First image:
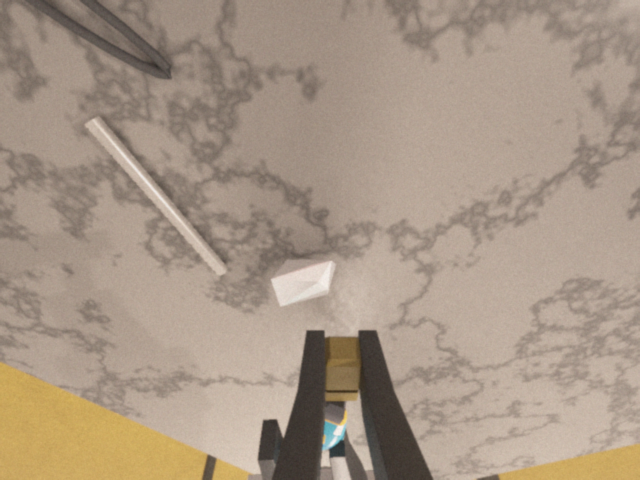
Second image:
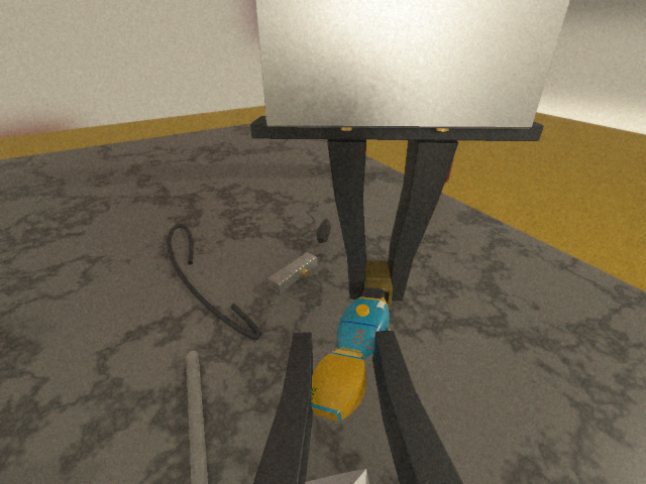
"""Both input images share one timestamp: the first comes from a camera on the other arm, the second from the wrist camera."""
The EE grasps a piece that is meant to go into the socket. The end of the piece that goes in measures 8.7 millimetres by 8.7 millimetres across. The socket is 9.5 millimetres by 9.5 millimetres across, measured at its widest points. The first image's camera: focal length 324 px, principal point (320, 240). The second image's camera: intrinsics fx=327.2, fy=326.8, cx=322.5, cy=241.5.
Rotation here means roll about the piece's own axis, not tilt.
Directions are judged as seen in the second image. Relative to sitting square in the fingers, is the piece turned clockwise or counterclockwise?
counterclockwise

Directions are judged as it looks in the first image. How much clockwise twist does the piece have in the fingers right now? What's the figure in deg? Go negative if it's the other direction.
+11

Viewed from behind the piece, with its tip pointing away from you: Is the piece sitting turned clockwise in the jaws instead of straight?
no

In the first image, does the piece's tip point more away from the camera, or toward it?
toward

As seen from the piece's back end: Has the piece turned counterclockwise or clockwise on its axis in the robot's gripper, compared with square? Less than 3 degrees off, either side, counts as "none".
counterclockwise
